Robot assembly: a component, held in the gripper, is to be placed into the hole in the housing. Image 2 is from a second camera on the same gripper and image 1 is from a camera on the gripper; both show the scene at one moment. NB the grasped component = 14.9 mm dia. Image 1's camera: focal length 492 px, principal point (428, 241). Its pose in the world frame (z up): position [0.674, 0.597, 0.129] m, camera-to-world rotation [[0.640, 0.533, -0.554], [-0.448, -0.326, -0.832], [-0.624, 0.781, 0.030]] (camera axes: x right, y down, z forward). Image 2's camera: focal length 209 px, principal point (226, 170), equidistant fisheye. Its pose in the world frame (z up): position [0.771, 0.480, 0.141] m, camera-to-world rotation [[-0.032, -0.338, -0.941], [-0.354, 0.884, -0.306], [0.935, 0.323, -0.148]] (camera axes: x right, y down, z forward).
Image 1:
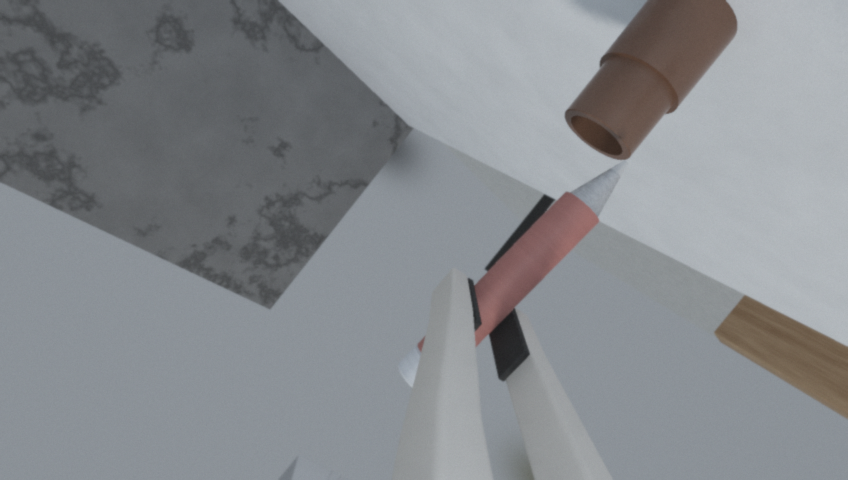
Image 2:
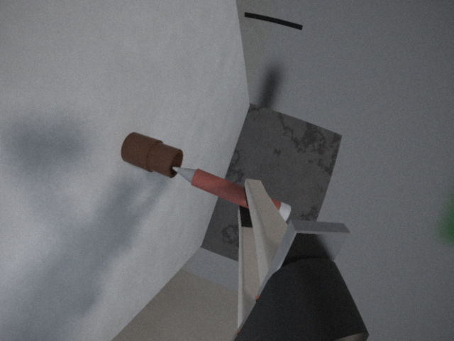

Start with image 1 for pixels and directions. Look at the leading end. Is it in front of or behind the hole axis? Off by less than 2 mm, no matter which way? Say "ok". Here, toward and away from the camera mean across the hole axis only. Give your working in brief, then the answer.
Image 1: leading end at (625, 161), hole at (595, 135)
Image 2: leading end at (173, 167), hole at (176, 163)
Let g be the gap along the axis, d the offset away from image 1's camera, and s the offset to the right in image 1
s ≈ 13.6 mm
In image 1 it looks 1.0 mm out along the axis: 0.95 g + 0.32 d - 0.01 s = 1.0
In image 2 it looks 3.8 mm across the axis (down is positive): -0.78 d - 0.63 s = 3.8
Solving: g = 6.5 mm, d = -15.9 mm
=> in front
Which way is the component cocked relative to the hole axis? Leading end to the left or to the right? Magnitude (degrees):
right, 5 degrees
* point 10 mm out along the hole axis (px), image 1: (578, 157)
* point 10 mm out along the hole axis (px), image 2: (185, 167)
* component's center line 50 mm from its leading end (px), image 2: (228, 190)
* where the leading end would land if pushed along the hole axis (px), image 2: (166, 165)
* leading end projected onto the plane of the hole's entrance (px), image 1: (638, 145)
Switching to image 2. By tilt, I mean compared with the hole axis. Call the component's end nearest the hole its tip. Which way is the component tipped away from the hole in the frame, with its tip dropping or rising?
rising
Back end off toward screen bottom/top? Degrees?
Toward screen bottom, 2°
